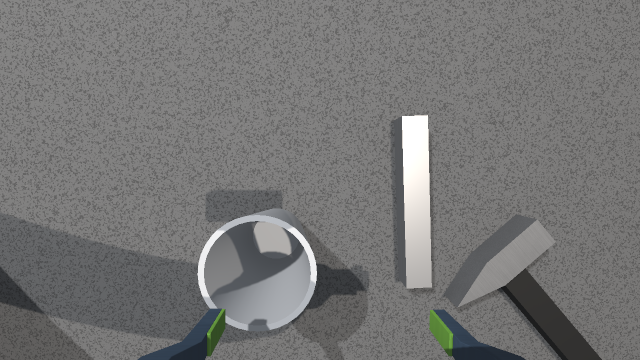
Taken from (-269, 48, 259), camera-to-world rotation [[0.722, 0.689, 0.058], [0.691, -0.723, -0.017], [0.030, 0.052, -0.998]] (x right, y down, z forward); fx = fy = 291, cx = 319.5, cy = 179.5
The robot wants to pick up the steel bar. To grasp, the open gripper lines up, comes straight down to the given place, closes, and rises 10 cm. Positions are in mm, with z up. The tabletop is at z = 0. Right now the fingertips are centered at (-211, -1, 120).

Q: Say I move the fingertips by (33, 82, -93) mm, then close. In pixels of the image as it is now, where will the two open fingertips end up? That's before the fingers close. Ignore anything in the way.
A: (358, 212) and (480, 214)

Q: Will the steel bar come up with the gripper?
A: No

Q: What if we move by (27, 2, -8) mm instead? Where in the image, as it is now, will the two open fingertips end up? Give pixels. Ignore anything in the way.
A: (270, 342) and (461, 342)

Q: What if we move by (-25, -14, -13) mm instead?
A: (179, 293) and (368, 294)

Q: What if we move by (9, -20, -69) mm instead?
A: (243, 297) and (381, 297)

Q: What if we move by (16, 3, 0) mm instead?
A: (254, 336) and (456, 336)
